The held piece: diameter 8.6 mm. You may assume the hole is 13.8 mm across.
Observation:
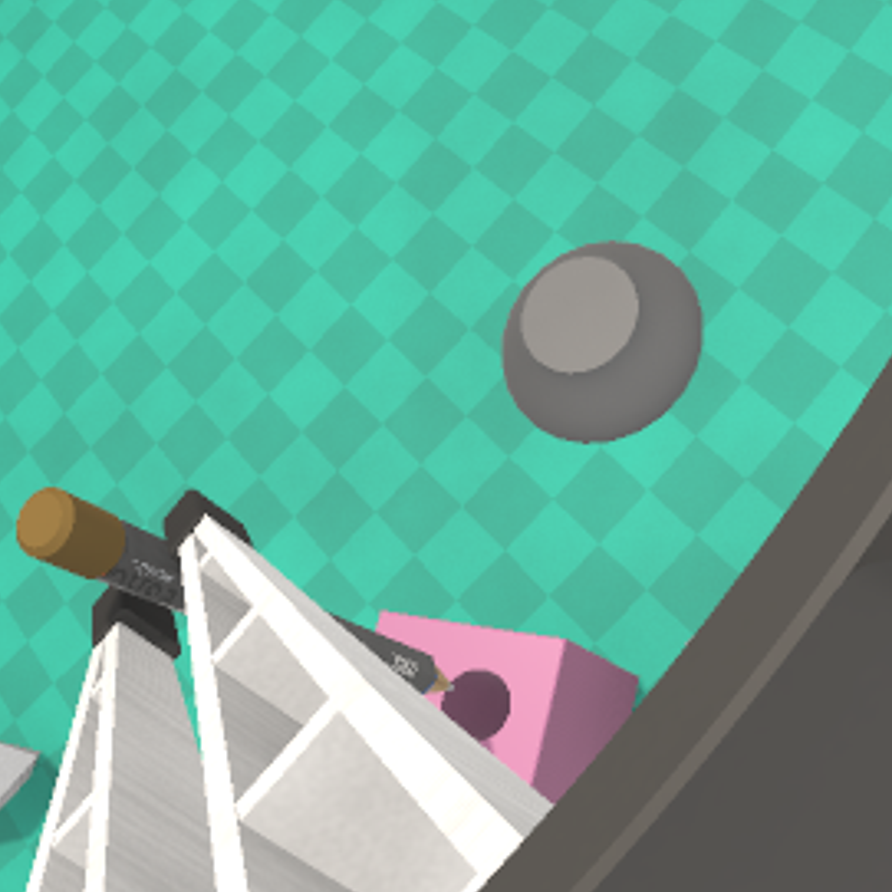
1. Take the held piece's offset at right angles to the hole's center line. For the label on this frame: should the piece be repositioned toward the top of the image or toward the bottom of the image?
Bottom

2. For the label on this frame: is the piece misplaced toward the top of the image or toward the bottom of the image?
Top

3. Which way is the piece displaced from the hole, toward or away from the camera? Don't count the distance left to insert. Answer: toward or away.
away
